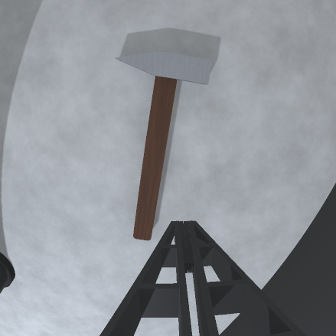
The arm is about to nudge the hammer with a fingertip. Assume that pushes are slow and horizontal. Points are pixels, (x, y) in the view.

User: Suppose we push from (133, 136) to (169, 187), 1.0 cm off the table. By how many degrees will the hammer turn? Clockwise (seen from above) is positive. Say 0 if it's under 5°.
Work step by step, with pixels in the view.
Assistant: In the view, it goes mostly down.
The center of mass is at (169, 78).
The push's line passes left of the center of mass.
Pushing down, left of the center of mass, turns it counterclockwise.
Answer: -18
